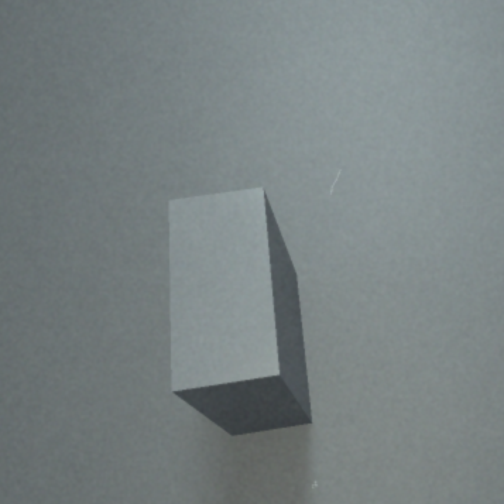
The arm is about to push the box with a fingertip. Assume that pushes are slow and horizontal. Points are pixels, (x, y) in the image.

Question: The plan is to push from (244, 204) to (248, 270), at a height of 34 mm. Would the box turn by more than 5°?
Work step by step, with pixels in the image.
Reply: In the image, it goes mostly down.
The center of mass is at (246, 321). Projected to the push's height, it's at (253, 330).
The push's line passes through the center of mass.
Pushing down, through the center of mass, slides it with almost no turn.
Answer: No
